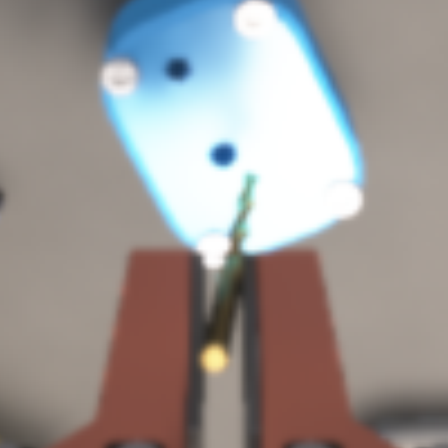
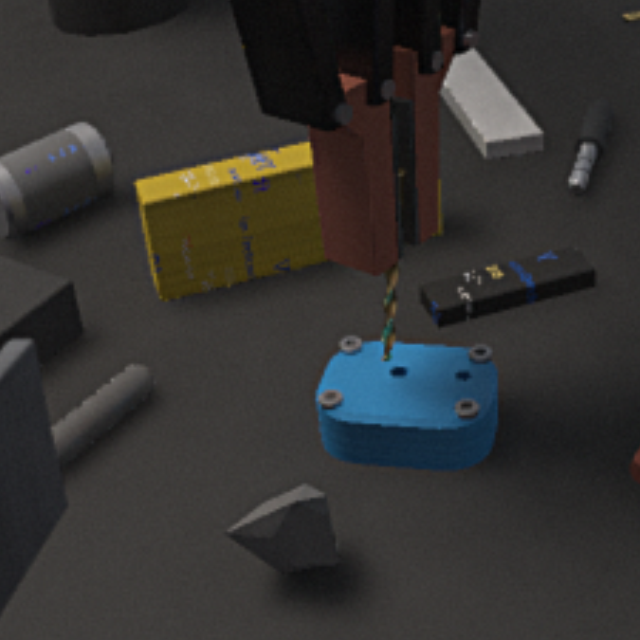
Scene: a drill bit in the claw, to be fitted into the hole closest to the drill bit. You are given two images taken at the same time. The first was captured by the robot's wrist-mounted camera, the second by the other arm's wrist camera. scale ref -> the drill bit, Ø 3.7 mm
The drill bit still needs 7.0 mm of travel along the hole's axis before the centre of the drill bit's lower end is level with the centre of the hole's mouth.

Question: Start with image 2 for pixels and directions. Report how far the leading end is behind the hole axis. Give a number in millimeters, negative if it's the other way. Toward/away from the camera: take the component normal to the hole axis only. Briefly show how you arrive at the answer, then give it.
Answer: Image 2: leading end at [387, 359], hole at [399, 371]
Image 1: leading end at [253, 176], hole at [223, 155]
Let g be the gap along the axis, d the offset away from image 2's camera, and s the offset to the right in image 2
s ≈ -3.0 mm
In image 2 it looks 3.4 mm out along the axis: 0.8 g + 0.6 d = 3.4
In image 1 it looks 4.7 mm across the axis (right is positive): -0.79 d - 0.61 s = 4.7
Solving: g = 7.0 mm, d = -3.6 mm
Answer: -3.6
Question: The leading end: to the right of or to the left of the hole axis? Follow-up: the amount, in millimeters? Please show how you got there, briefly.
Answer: Leading end at [387, 359], hole at [399, 371]
Gap along the axis ≈ 7.0 mm
Pushed straight in, it lands at [388, 380]
Its miss has a component of 11.5 px to the left
Scale that way ≈ 3.78 px/mm
Offset = 11.5 / 3.78 = 3.0 mm
Answer: Left, 3.0 mm
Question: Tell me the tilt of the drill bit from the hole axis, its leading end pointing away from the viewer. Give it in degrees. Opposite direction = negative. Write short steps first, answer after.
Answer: If it were straight, the drill bit would be seen about 54° from end-on
It's seen about 58° from end-on
Its back end leans 58 - 54 = 4° away from the viewer, so its leading end points toward the viewer
Answer: -4
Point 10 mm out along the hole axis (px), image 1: [223, 185]
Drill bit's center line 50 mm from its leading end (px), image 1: [216, 345]
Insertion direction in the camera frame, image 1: [-0.01, -0.51, 0.86]
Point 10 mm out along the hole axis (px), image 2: [397, 340]
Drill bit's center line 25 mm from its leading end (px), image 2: [391, 274]
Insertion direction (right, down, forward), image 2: [-0.01, 0.79, 0.61]
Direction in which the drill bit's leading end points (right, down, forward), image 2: [-0.11, 0.83, 0.54]
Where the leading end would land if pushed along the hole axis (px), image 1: [251, 155]
